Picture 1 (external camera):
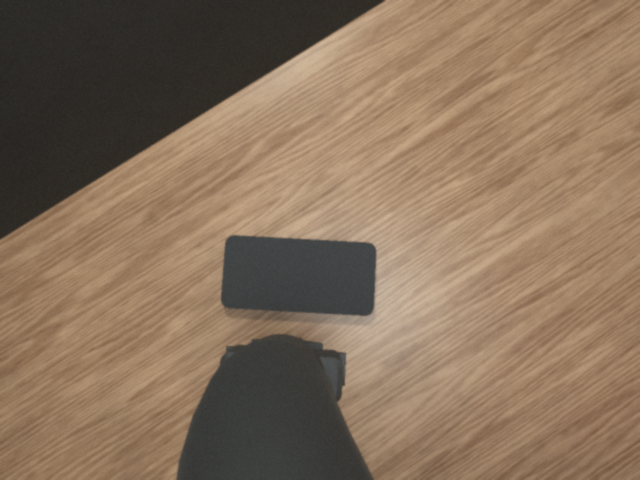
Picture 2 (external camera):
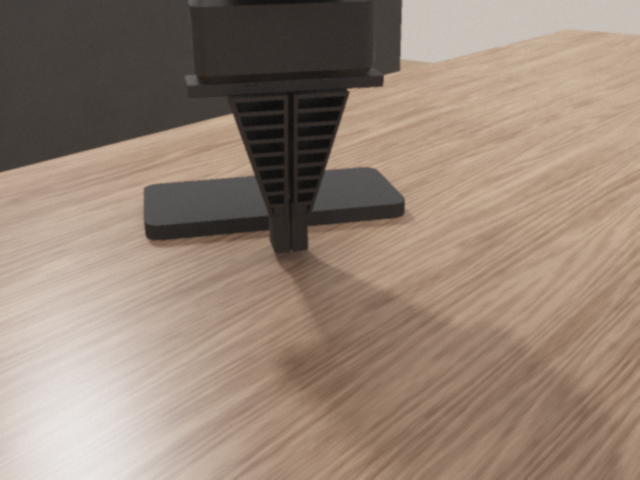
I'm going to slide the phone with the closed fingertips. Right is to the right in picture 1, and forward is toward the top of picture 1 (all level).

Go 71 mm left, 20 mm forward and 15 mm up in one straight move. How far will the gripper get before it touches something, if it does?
All the way
